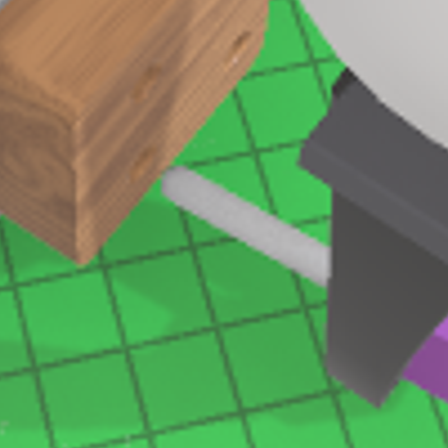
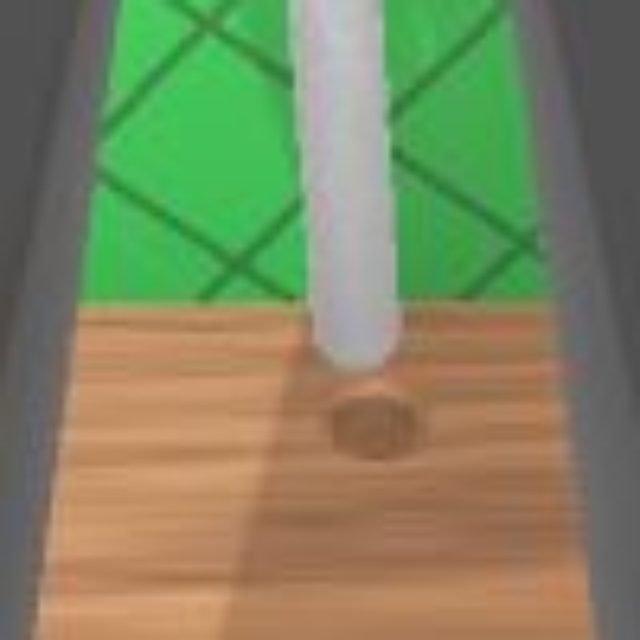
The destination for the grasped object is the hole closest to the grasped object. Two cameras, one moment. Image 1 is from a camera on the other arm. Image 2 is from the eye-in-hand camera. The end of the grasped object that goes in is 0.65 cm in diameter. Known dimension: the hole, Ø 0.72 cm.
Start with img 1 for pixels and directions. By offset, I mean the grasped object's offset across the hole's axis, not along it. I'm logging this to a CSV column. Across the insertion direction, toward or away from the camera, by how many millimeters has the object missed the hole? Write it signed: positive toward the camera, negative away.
-3
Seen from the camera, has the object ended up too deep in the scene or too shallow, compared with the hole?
Too deep
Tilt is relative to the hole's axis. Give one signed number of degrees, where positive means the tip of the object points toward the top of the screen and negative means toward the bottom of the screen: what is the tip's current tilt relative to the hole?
-3
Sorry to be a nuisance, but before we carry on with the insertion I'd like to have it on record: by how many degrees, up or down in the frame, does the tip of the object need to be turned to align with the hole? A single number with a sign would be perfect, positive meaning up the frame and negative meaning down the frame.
+3°
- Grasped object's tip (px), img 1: (163, 175)
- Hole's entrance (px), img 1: (142, 163)
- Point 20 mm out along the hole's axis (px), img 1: (235, 222)
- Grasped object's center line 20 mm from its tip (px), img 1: (260, 230)
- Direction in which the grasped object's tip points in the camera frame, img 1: [-0.84, -0.48, 0.24]
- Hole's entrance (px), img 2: (375, 420)
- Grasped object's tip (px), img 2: (358, 358)
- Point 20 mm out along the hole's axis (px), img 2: (379, 204)
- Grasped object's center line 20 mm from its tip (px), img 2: (344, 141)
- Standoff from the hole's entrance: 4 mm
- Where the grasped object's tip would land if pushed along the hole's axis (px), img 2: (358, 396)
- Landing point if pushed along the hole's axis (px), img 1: (146, 165)
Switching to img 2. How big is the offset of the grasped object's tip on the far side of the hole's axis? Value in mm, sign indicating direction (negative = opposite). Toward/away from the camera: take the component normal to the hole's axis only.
2
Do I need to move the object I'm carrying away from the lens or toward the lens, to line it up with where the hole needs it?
I need to move it toward the lens.
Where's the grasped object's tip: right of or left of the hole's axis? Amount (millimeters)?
Left, 1 mm
